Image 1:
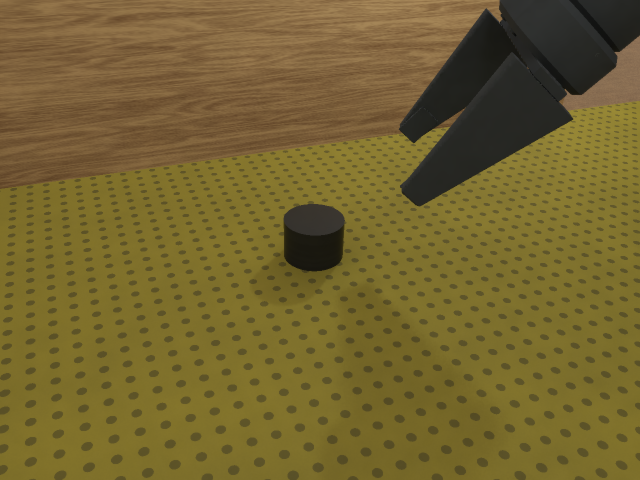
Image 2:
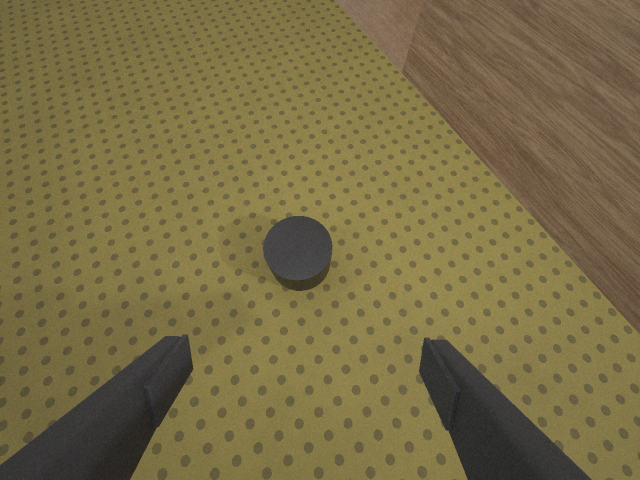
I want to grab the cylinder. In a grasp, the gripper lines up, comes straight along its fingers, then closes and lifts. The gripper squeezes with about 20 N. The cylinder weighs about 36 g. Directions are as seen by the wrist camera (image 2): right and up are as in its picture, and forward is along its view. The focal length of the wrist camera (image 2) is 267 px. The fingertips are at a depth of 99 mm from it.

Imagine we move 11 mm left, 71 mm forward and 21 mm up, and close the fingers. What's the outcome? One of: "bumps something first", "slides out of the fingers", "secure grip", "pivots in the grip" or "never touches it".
secure grip

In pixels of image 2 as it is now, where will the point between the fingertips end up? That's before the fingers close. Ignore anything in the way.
[295, 273]

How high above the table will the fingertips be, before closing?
15 mm
